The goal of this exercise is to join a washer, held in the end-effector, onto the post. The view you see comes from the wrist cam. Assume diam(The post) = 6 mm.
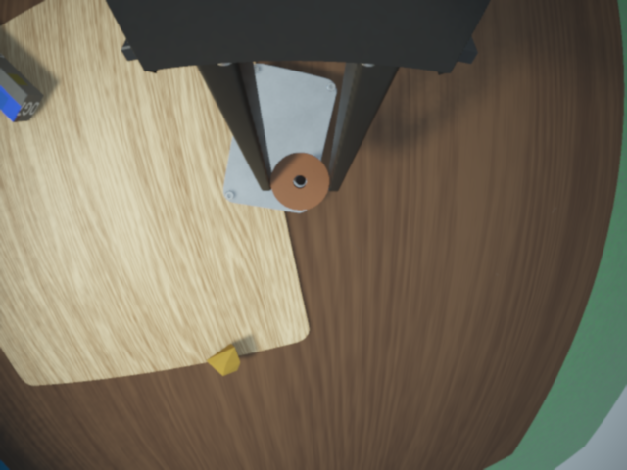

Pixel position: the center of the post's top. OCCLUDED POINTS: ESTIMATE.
[300, 180]

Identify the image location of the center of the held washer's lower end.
[299, 180]

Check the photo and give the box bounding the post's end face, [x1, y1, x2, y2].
[295, 175, 305, 185]

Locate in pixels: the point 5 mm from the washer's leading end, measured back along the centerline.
[299, 181]

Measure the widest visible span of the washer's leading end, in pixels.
57 px

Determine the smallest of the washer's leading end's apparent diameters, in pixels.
56 px

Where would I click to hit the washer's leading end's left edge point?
[271, 181]

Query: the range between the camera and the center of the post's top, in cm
18.9 cm

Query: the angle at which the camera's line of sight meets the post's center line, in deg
14.5°

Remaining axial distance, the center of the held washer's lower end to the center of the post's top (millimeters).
Can't tell exactly when looking along the axis: probably 0 to 15 mm. A side view would settle it.

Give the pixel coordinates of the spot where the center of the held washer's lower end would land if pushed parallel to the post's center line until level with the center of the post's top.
[298, 178]

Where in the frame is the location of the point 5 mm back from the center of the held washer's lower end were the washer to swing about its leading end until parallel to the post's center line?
[301, 182]

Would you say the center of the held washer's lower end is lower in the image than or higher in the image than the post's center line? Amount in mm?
higher, 1.1 mm
